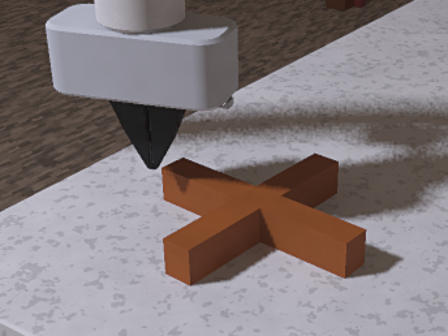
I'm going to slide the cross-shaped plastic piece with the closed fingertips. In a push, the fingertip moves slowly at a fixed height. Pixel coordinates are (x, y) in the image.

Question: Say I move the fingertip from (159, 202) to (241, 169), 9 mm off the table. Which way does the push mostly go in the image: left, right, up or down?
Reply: right

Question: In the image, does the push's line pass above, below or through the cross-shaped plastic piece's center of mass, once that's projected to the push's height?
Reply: Above it

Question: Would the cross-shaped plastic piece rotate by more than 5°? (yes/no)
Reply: yes
